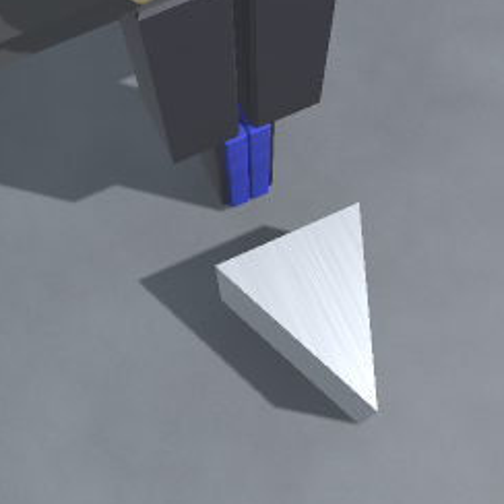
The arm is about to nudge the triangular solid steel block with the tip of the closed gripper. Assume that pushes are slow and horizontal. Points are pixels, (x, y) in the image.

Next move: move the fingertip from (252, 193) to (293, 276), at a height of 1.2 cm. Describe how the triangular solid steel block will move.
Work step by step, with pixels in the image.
In the image, it goes mostly down.
The center of mass is at (312, 307).
The push's line passes through the center of mass.
Pushing down, through the center of mass, slides it with almost no turn.
Answer: It slides along with almost no turn.
